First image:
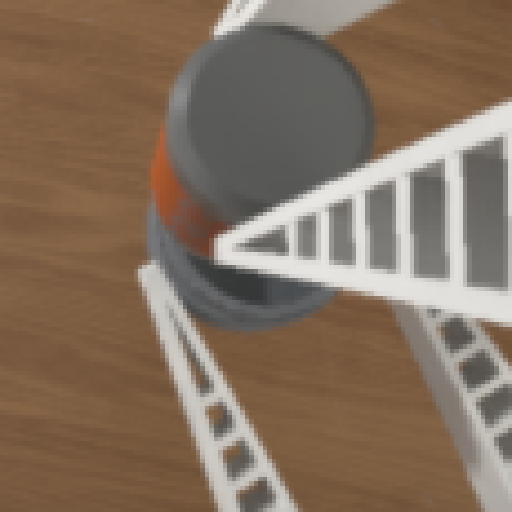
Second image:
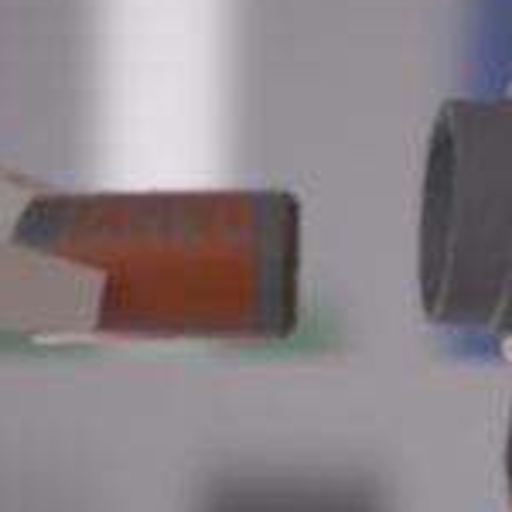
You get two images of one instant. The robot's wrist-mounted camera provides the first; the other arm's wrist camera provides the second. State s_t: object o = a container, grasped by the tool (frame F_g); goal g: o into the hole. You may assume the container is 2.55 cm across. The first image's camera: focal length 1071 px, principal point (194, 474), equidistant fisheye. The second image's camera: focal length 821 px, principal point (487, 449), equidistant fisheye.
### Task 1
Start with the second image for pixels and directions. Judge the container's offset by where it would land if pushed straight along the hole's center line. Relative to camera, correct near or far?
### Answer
Near
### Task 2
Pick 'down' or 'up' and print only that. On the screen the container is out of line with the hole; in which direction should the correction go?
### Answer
up
